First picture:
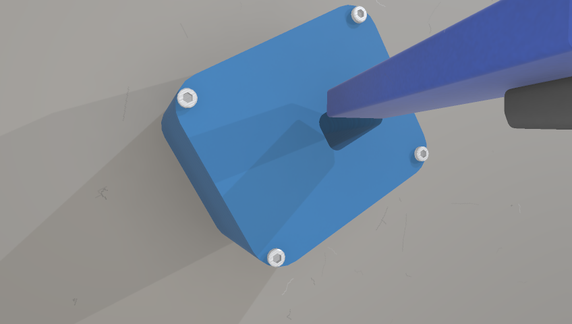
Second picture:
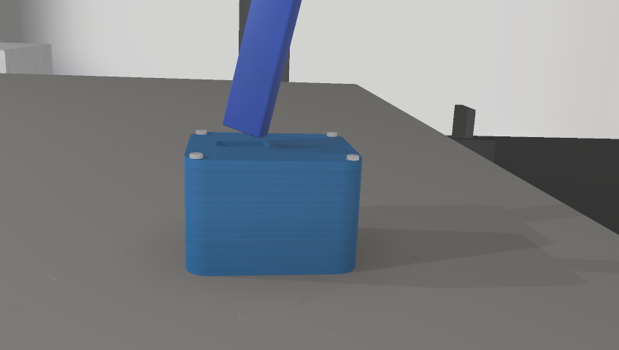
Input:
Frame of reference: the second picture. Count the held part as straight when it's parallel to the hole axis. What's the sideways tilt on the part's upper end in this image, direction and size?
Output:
Right, 12.5°
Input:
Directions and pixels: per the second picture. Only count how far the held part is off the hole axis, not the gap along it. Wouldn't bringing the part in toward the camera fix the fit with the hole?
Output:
No
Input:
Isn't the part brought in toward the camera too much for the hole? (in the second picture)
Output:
Yes
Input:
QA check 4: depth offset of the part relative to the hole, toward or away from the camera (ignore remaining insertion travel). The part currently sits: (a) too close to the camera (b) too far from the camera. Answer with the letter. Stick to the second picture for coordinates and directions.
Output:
a
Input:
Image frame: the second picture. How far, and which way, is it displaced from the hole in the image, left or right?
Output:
1 mm right
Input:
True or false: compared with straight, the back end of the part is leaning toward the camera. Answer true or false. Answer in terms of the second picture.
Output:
true
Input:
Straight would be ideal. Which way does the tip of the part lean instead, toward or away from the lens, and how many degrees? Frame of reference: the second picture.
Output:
Away from the lens, 3.1°
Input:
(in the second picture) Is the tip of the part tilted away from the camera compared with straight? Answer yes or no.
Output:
yes
